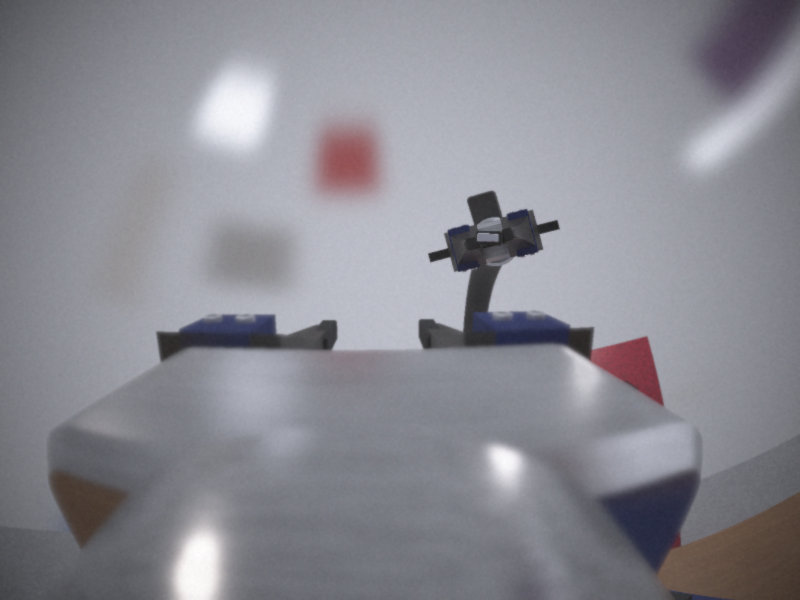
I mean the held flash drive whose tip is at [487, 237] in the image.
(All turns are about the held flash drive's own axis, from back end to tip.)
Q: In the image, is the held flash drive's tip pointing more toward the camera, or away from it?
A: toward
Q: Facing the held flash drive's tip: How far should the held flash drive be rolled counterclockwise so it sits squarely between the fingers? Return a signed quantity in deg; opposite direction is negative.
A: 15
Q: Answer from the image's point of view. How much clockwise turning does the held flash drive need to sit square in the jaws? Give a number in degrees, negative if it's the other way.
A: -15
